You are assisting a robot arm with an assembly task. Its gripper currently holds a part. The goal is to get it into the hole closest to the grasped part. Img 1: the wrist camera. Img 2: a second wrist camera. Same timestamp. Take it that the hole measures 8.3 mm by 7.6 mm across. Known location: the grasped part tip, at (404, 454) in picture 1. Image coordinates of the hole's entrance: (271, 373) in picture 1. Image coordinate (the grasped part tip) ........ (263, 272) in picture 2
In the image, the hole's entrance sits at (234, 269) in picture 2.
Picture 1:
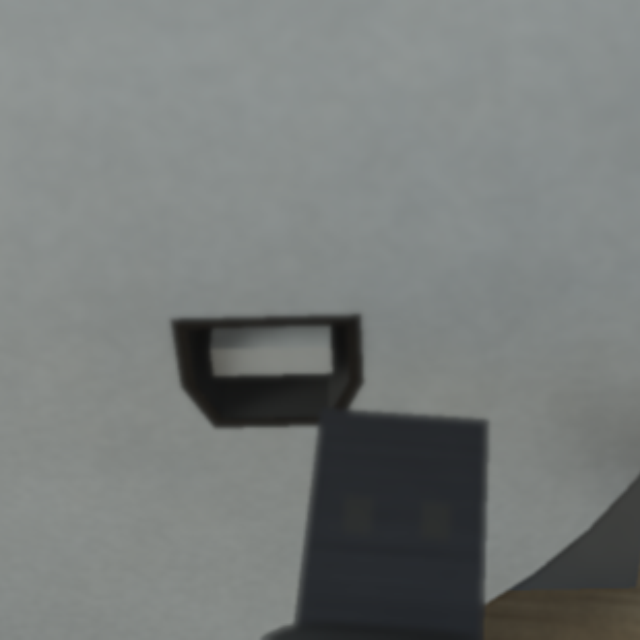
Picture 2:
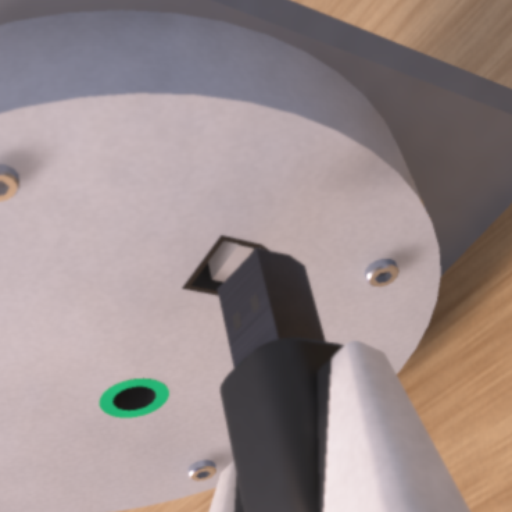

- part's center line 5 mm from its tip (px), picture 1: (397, 546)
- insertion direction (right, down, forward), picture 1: [0.00, -0.62, 0.78]
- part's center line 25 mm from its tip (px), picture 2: (316, 488)
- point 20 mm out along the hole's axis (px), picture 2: (271, 413)
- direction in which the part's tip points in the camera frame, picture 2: [-0.22, -0.80, 0.56]
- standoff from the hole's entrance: 6.6 mm
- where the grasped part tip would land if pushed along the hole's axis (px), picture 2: (251, 228)
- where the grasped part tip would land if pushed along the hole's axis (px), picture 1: (400, 349)

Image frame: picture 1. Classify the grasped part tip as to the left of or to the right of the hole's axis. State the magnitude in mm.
right, 6.8 mm

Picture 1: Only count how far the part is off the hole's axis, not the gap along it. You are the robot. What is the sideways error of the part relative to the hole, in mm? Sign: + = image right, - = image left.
+6.8 mm

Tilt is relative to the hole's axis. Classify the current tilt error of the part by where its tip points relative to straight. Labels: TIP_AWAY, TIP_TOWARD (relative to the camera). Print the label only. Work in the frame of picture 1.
TIP_TOWARD

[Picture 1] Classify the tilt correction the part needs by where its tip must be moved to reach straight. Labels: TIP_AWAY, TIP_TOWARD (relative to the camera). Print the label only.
TIP_AWAY

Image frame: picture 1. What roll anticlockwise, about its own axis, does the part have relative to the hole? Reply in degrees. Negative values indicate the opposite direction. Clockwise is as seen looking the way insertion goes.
-1

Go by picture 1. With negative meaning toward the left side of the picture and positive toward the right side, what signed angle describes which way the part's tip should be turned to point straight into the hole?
-5°

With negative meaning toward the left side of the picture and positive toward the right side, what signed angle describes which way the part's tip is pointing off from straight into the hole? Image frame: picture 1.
+5°

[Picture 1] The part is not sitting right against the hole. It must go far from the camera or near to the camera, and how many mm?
Far from the camera, by 2.0 mm.

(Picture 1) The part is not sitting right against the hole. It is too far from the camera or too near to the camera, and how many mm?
Too near to the camera, by 2.0 mm.

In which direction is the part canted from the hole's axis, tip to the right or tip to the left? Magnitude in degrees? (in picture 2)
right, 2°

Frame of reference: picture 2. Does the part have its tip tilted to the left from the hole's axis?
no
